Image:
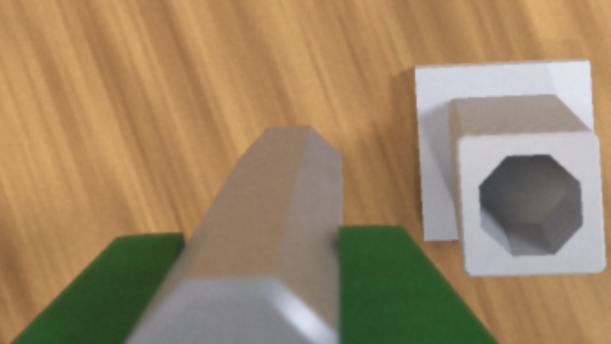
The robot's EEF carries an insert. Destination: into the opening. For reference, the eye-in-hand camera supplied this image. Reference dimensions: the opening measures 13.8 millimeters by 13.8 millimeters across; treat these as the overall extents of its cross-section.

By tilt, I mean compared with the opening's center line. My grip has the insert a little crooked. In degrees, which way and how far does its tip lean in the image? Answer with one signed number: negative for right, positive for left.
5°

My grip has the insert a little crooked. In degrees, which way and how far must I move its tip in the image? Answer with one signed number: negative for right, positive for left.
-5°

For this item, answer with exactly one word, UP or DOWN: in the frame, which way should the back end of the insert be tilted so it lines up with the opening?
DOWN

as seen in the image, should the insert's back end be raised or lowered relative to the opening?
it should be lowered.

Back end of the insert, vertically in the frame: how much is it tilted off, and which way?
2°, up

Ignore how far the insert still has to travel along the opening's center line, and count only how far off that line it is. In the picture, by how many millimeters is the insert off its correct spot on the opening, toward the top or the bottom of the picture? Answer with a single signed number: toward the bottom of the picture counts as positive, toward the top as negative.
-5 mm

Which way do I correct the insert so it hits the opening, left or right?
right

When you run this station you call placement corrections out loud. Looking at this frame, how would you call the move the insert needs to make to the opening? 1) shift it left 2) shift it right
2
